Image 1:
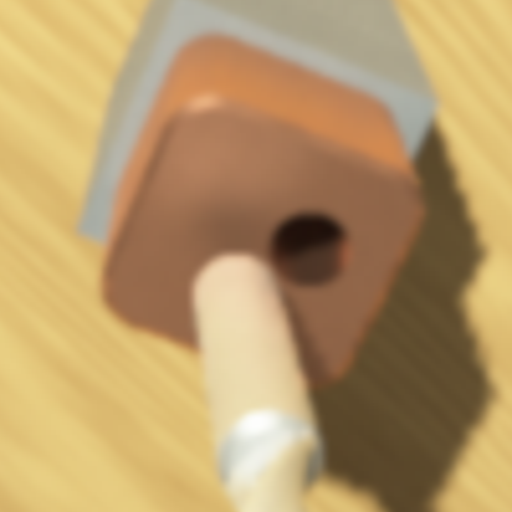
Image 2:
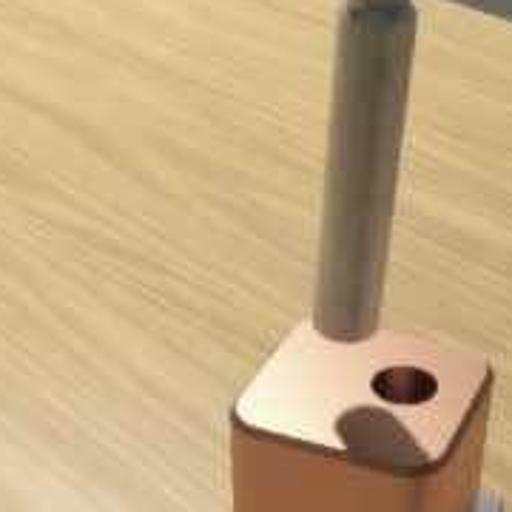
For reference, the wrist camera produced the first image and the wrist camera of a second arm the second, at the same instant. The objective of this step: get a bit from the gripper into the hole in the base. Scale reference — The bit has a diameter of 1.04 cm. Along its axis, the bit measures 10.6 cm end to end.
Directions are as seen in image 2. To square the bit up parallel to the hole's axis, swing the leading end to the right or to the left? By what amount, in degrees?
right, 3°

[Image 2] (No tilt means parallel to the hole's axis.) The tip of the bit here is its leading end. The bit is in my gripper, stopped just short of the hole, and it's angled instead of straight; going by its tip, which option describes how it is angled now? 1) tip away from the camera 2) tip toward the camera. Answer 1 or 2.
2

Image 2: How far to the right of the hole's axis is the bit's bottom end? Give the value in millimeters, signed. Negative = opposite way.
-9.7

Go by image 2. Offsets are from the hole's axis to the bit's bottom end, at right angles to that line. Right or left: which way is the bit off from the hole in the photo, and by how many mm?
Left, 9.7 mm

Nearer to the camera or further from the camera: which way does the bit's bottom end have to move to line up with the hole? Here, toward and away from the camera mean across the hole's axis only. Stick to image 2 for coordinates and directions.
further
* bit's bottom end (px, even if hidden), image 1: [235, 291]
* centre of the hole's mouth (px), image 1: [309, 249]
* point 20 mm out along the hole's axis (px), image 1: [318, 313]
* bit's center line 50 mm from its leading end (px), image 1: [274, 477]
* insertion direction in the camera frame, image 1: [-0.06, -0.44, 0.89]
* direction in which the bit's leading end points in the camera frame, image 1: [-0.13, -0.39, 0.91]
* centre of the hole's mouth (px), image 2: [404, 385]
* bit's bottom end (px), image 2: [344, 329]
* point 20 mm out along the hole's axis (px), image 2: [412, 274]
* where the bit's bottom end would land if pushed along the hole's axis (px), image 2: [342, 389]
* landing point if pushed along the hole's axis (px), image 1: [234, 257]

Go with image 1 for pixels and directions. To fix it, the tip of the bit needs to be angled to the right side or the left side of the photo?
It needs to be angled to the right side.

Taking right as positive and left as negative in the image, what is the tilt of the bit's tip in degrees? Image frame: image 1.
-4°
